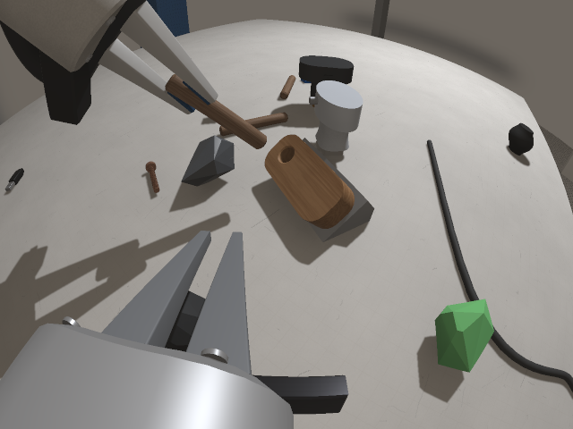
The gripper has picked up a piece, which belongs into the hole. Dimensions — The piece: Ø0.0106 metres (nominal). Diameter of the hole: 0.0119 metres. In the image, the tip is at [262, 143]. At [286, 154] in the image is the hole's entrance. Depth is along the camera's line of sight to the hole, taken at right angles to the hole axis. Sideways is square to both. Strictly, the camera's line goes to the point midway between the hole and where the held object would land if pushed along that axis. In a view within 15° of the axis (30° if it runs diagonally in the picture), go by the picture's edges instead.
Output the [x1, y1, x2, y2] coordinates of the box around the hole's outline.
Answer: [279, 146, 293, 162]
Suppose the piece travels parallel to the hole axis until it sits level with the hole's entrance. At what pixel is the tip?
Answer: [281, 157]
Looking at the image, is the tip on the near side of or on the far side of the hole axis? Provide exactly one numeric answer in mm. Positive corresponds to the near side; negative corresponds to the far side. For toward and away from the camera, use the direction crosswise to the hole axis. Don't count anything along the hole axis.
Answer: -1.7
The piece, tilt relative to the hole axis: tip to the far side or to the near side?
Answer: Near side
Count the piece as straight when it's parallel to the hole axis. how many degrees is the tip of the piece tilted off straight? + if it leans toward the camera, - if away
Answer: +10°
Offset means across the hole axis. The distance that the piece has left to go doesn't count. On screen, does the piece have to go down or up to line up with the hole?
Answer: Up
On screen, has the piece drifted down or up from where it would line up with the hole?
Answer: Down
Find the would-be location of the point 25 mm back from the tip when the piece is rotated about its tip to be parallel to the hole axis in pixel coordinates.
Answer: [235, 123]
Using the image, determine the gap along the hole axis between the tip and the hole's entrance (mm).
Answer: 20.6
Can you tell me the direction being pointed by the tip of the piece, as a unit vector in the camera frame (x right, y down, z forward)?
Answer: [0.66, 0.36, 0.66]
